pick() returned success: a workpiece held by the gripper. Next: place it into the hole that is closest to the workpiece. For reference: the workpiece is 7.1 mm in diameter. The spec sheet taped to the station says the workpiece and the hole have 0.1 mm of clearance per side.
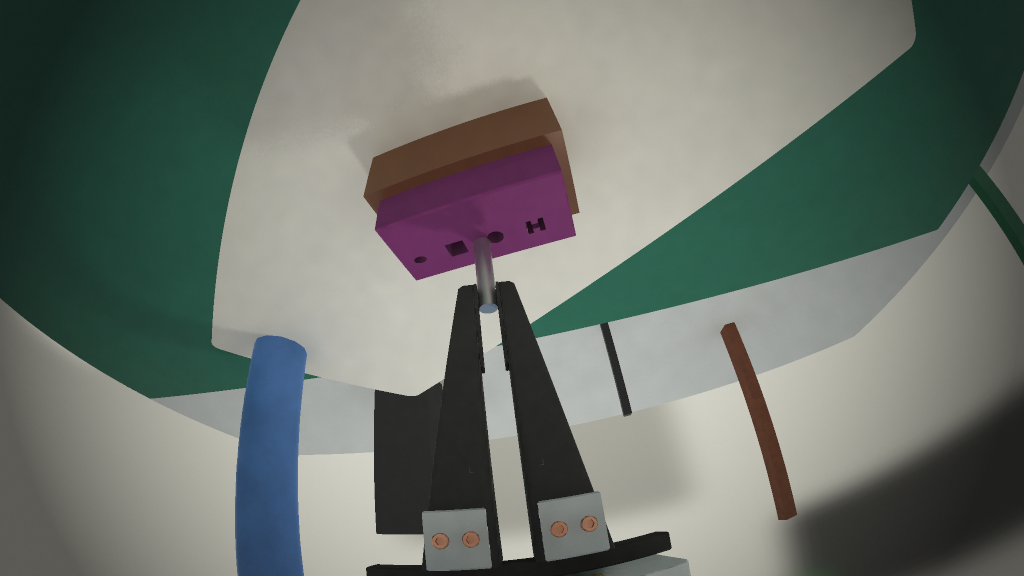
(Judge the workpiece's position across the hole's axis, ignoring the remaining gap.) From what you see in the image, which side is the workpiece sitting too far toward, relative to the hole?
The left
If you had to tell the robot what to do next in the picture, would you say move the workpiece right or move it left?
I'd say move it right.
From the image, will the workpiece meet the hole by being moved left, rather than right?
No
